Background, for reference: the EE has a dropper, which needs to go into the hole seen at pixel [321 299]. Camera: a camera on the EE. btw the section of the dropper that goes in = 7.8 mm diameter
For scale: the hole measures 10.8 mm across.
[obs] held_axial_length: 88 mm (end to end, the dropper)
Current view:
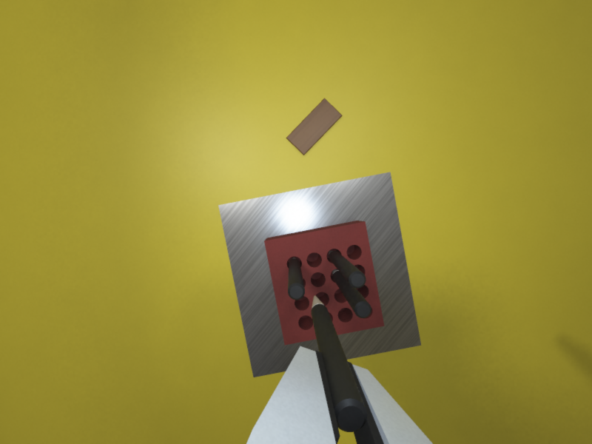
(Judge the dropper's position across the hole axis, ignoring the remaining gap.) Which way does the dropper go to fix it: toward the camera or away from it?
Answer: Away from the camera, 17.1 mm.
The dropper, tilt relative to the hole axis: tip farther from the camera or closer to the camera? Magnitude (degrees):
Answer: farther, 0.2°
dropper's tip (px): (315, 297)
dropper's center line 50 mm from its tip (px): (327, 340)
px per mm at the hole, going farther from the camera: 1.4
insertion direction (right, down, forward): [0.00, -0.04, 1.00]
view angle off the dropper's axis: 18.8°
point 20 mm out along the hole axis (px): (325, 309)
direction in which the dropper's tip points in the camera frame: [-0.01, -0.03, 1.00]
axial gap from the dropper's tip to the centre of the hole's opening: 0.0405 m
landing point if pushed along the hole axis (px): (309, 278)
